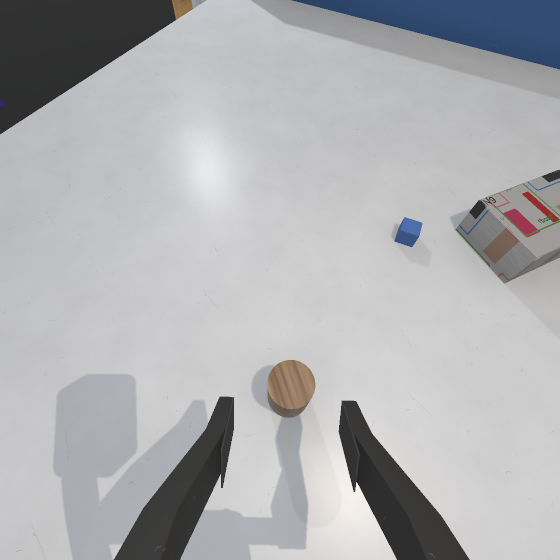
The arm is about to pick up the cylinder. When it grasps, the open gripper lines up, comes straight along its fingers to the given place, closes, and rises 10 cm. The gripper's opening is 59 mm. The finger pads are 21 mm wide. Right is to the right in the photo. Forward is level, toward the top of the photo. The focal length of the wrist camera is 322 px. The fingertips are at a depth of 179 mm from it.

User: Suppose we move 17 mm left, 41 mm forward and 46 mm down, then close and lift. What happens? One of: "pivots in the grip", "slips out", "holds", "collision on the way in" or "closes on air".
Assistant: collision on the way in

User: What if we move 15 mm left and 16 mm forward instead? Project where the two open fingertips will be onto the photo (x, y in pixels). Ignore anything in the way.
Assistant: (209, 383) and (311, 386)

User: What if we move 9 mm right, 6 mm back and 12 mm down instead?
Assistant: (251, 427) and (353, 430)
